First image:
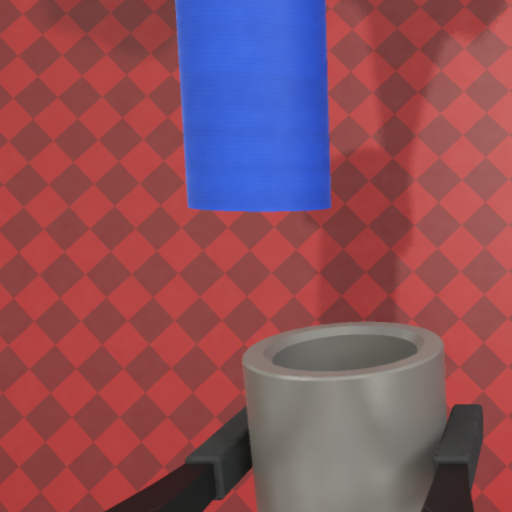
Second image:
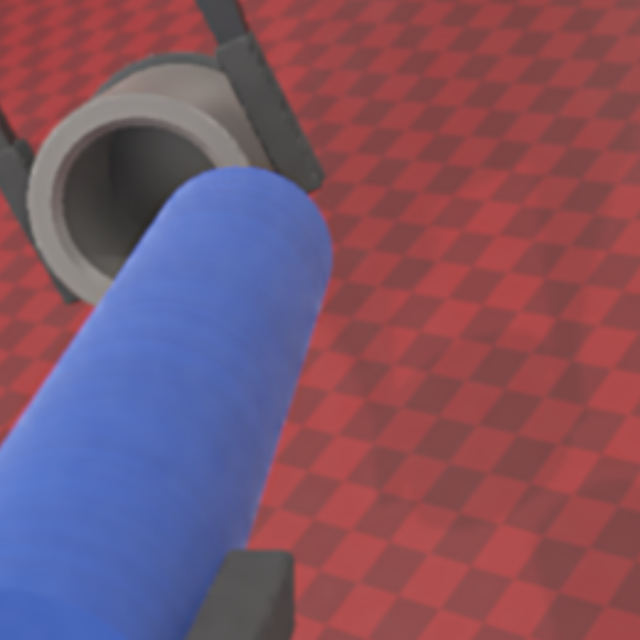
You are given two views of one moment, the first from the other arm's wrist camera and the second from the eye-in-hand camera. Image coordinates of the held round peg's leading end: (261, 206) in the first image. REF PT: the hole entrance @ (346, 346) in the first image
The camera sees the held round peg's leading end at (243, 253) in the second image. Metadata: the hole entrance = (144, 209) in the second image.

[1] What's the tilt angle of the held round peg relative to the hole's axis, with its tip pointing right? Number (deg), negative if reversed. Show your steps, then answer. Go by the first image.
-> Tip at (261, 206)
20 mm back along its center line: (256, 83)
If it were straight, that would be at (250, 83)
The difference has a component of 5.3 px right
At about 6.57 px/mm, that's 5.3 / 6.57 = 0.8 mm
Its tail end leans asin(0.8 / 20) = 2° that way, so its tip points left
Answer: -2
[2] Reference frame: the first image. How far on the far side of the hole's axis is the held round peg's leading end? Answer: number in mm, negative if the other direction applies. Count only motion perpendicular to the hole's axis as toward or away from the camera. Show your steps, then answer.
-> The first image: tip at (261, 206), hole at (346, 346)
The second image: tip at (243, 253), hole at (144, 209)
Let g be the gap along the axis, d the offset away from the first image's camera, and s the offset to the right in the first image
s ≈ -11.6 mm
In the first image it looks 24.3 mm out along the axis: 0.96 g + 0.28 d + 0.01 s = 24.3
In the second image it looks 12.6 mm across the axis (right is positive): 1.0 d - 0.04 s = 12.6
Solving: g = 21.9 mm, d = 12.1 mm
Answer: 12.1
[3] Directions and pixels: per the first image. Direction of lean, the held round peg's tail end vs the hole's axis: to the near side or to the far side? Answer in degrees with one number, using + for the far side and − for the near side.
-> 3
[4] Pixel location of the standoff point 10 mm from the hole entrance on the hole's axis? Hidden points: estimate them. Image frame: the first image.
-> (342, 286)
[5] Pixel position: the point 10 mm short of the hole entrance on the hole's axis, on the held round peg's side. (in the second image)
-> (129, 225)
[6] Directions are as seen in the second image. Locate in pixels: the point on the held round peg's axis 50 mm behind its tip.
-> (174, 397)
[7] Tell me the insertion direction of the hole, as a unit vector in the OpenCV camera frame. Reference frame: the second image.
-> [-0.01, -0.30, 0.95]
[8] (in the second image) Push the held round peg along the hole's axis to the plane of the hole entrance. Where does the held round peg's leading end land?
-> (266, 217)
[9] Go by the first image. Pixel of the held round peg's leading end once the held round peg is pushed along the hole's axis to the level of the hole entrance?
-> (272, 333)
